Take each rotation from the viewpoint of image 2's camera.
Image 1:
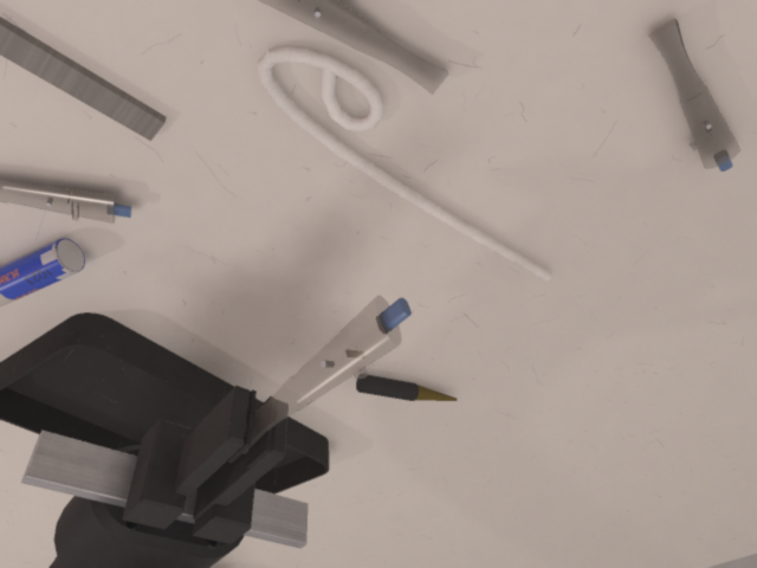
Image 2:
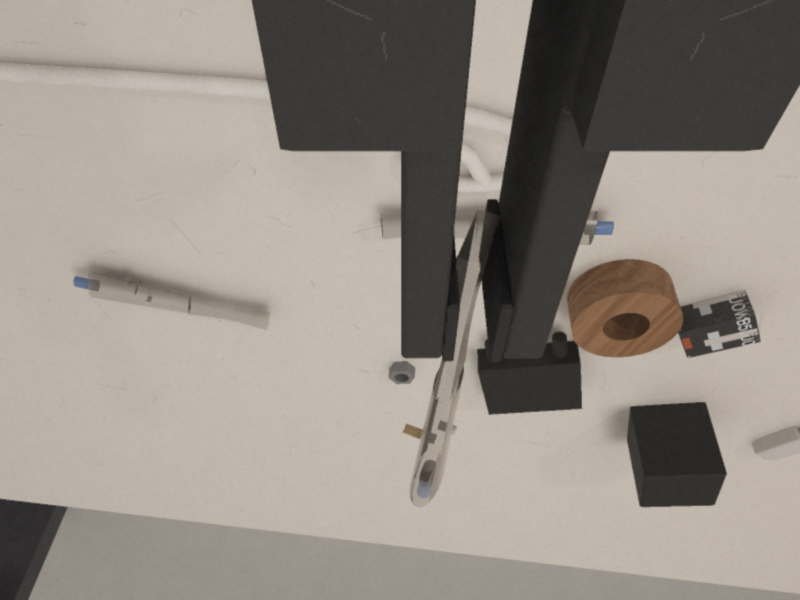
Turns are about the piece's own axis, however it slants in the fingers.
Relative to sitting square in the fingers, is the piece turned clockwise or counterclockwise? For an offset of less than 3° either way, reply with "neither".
Clockwise
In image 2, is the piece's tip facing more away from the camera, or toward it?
Away
